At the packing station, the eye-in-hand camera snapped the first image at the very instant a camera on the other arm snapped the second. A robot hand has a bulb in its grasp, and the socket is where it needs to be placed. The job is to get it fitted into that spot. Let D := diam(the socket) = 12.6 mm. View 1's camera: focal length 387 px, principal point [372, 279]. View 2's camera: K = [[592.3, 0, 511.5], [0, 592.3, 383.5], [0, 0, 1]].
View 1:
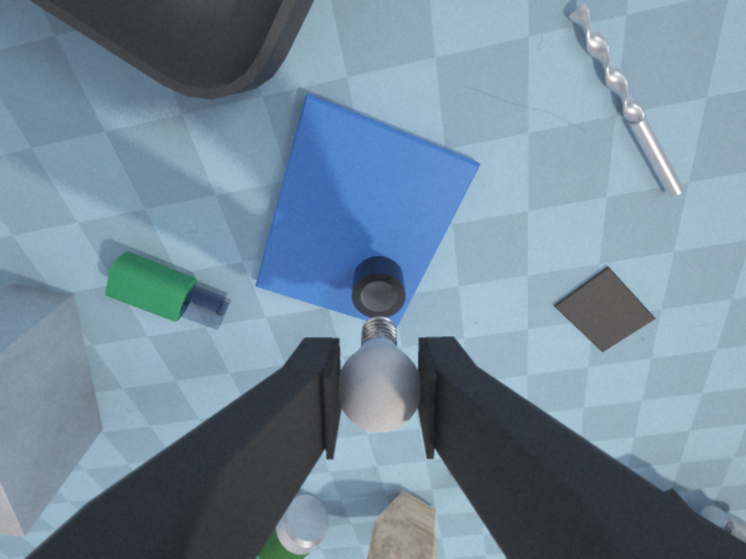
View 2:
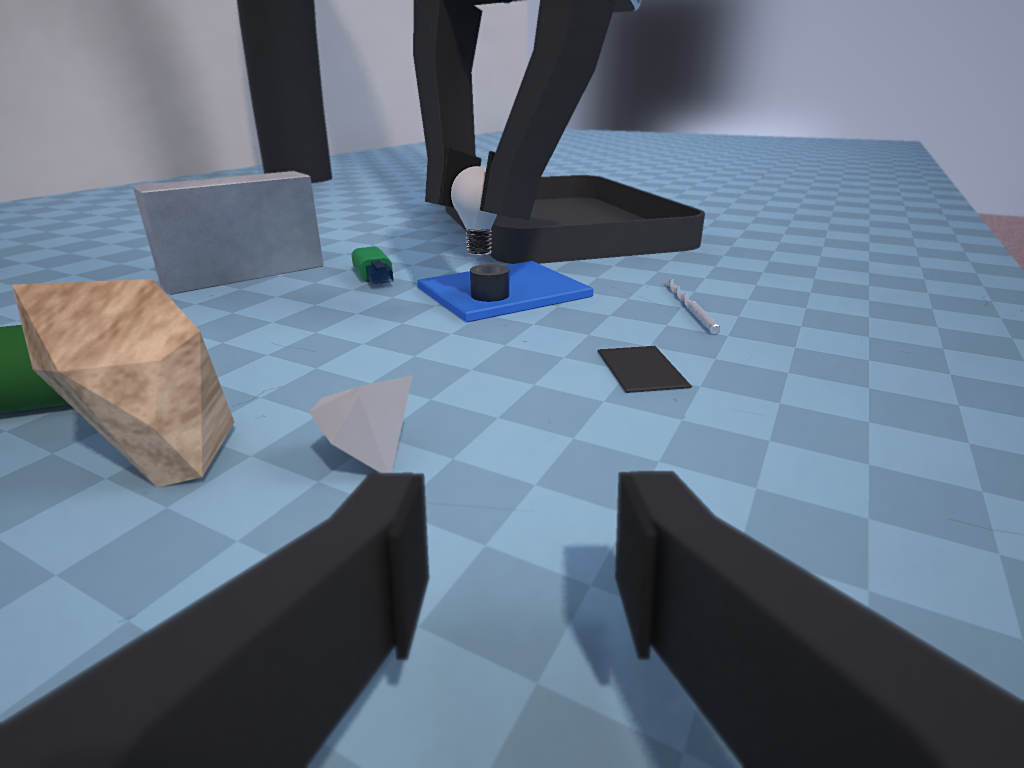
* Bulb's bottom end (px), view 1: [378, 329]
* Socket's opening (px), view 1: [378, 296]
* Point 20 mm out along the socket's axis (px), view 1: [378, 332]
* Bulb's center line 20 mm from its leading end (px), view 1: [379, 371]
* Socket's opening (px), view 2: [489, 269]
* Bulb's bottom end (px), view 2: [479, 252]
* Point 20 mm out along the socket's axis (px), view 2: [488, 227]
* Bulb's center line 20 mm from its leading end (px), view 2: [478, 208]
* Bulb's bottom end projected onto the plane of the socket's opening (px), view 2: [479, 272]
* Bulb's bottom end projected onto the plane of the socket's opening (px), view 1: [378, 313]

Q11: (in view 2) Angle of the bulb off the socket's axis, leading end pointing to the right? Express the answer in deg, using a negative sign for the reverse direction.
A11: 0

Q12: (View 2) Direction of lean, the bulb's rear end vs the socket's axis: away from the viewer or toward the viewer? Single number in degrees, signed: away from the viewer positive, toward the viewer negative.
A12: 0

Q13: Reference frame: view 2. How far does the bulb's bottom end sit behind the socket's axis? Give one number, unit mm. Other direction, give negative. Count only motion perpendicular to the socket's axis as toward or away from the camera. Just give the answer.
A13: -5.3

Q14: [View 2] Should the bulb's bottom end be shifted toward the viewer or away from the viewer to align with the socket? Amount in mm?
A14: 5.3 mm away

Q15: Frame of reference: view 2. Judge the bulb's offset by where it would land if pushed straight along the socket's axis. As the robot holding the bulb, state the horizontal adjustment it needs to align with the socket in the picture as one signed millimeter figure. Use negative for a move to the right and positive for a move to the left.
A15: -4.6 mm

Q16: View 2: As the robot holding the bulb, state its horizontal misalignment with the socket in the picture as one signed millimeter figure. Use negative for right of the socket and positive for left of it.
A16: +4.6 mm
